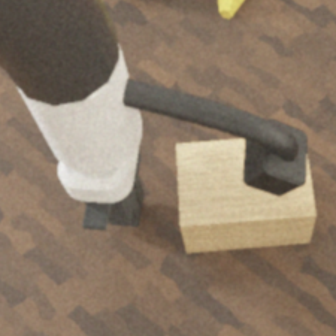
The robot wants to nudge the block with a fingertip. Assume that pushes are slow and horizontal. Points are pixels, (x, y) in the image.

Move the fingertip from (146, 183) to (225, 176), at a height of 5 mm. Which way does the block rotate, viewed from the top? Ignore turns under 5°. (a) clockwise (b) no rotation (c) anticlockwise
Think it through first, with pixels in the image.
In the image, it goes mostly right.
The center of mass is at (244, 194). Projected to the push's height, it's at (244, 206).
The push's line passes above the center of mass.
Pushing right, above the center of mass, turns it clockwise.
Answer: a
